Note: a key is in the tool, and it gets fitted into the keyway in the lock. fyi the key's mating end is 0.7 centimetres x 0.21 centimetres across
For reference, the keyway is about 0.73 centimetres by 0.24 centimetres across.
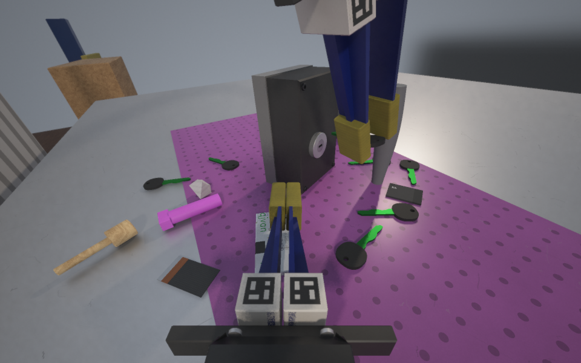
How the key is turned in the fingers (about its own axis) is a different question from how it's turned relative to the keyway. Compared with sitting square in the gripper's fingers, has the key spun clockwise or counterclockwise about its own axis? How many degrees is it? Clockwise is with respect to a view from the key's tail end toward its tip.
Unclear from this view: somewhere between 69° clockwise and 9° clockwise. A closer look or another angle would help.

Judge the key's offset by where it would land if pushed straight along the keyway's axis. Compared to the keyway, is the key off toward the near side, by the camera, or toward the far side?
Toward the near side, 5 mm.

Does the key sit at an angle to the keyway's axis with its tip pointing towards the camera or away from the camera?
Away

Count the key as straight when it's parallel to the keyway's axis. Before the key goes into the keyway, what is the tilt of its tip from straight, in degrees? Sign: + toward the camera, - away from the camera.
-21°

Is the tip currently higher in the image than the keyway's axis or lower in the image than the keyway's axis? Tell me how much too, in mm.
Higher, 14 mm

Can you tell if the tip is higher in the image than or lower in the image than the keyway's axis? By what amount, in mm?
Higher, 14 mm

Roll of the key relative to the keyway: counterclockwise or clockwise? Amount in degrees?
Can't tell exactly from this view: probably between 22° clockwise and 38° counterclockwise. I'd look again from closer, or from another side.
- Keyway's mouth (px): [320, 145]
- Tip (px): [332, 133]
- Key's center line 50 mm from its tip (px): [377, 142]
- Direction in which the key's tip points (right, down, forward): [-0.53, -0.32, 0.79]
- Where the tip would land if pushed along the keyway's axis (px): [321, 131]
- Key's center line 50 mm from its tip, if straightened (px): [387, 145]
